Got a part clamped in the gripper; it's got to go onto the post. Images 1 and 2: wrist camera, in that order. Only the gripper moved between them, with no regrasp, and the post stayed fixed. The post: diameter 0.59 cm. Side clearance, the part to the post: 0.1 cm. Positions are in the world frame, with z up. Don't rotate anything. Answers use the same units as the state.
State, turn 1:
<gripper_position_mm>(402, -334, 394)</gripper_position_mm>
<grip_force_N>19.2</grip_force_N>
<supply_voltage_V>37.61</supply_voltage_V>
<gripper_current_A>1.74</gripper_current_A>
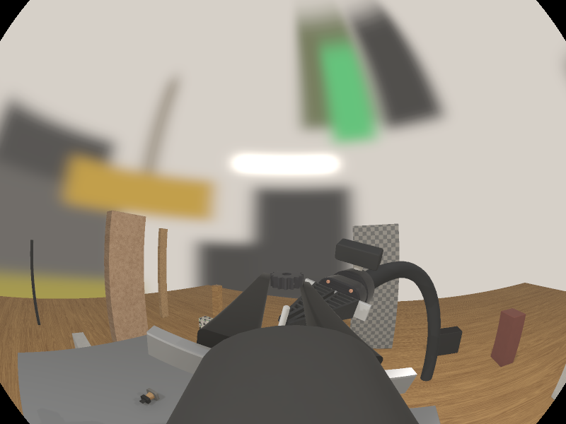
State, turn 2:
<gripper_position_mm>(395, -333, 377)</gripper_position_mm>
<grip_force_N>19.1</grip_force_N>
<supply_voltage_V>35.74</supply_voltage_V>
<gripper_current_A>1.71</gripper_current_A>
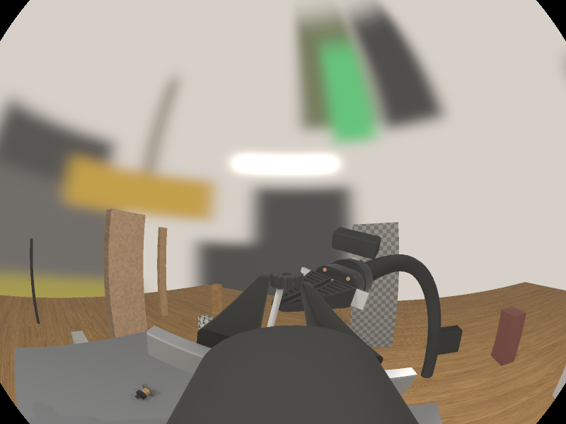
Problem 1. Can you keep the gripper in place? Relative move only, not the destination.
(0, 0, 0)
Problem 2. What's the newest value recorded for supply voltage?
35.74 V
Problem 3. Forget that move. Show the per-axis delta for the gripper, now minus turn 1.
(-7, 1, -17)
